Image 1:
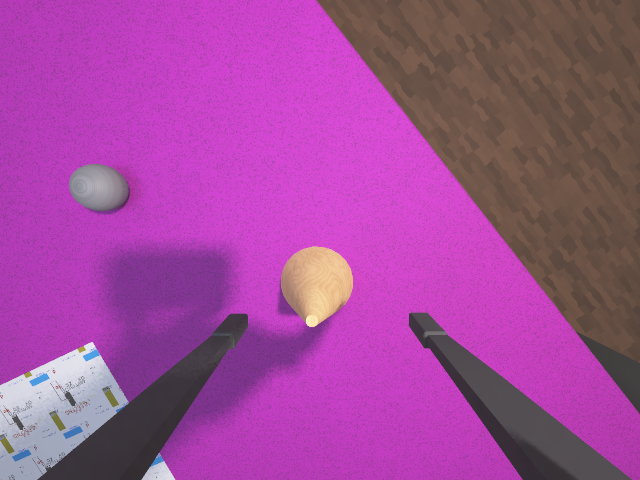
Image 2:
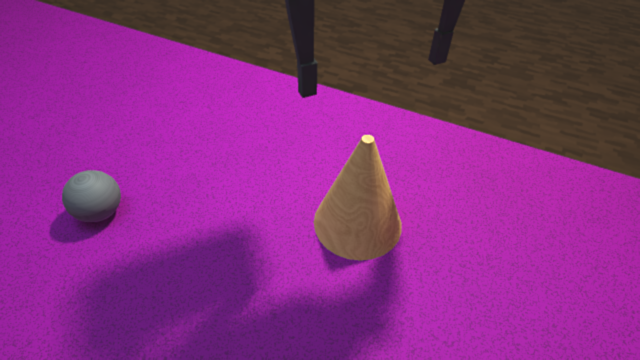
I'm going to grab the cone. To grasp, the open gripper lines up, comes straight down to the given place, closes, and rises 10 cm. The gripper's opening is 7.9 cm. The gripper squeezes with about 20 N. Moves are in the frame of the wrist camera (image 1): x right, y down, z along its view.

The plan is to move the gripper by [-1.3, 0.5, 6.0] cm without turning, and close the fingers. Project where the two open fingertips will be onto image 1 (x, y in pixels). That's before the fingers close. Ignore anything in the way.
[252, 301] and [362, 301]

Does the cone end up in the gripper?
Yes
